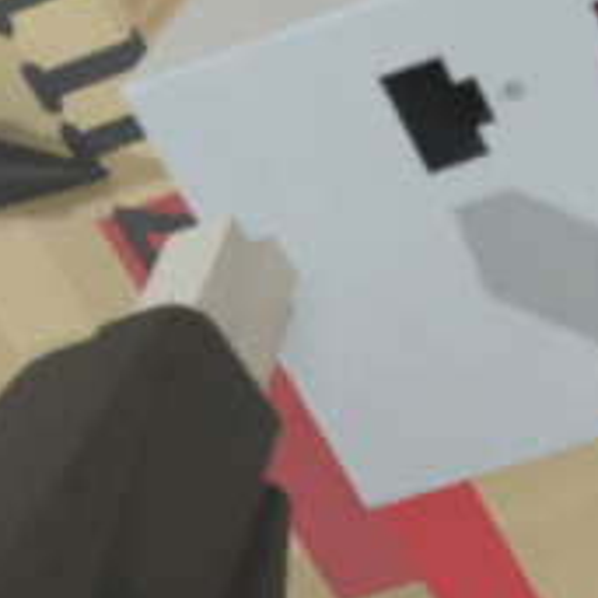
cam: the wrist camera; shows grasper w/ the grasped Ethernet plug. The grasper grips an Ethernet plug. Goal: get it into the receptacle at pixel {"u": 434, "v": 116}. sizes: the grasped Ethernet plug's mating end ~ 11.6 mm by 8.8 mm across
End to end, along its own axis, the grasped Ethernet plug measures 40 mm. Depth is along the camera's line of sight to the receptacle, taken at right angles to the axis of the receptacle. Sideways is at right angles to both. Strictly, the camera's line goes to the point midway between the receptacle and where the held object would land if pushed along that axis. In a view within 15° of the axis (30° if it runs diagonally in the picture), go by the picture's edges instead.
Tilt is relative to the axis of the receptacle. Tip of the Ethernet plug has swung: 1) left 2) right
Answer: 1

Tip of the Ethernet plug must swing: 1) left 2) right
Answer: 2

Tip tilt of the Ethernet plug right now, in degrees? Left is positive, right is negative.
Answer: +3.8°

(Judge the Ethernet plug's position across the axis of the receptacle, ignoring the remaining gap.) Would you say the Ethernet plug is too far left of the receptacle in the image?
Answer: Yes

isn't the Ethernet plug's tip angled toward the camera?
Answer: yes

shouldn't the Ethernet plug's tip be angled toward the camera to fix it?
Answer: no

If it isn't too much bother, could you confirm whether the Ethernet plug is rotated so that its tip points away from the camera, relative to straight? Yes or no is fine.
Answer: No

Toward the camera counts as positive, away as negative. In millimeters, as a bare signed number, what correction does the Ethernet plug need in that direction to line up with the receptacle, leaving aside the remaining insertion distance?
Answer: 11.9
